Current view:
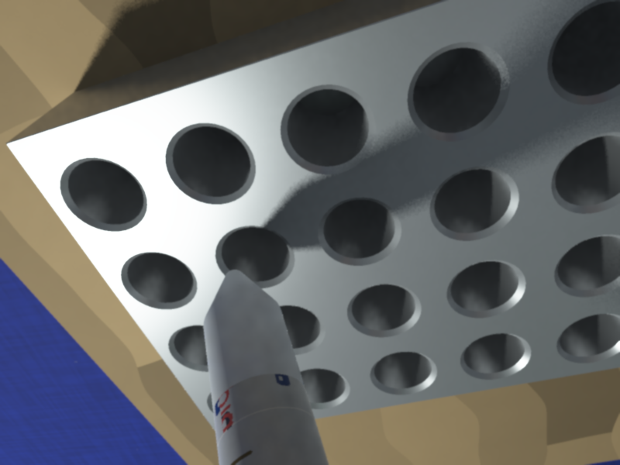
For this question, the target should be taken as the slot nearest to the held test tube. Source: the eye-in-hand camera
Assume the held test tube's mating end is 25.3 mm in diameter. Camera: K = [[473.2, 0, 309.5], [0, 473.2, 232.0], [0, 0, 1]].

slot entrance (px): [255, 258]
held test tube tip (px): [233, 276]
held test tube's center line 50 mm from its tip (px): [258, 390]
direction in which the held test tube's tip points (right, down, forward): [-0.26, -0.56, 0.79]
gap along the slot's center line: 10.5 mm
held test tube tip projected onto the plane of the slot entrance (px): [238, 258]
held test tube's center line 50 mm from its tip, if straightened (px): [205, 394]
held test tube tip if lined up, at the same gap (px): [251, 276]
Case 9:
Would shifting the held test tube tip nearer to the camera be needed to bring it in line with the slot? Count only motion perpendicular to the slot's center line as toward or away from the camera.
yes
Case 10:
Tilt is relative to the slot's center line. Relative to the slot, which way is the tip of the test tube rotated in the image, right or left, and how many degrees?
Left, 16 degrees
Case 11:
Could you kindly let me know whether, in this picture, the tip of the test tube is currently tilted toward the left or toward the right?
The tip is tilted toward the left.
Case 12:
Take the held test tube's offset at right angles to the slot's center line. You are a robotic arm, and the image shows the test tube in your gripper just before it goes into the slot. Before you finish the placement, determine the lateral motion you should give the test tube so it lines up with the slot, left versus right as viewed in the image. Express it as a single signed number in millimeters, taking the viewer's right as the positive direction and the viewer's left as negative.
+6.2 mm
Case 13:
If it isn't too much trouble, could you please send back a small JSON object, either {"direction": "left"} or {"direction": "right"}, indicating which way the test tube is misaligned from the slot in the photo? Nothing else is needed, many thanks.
{"direction": "left"}
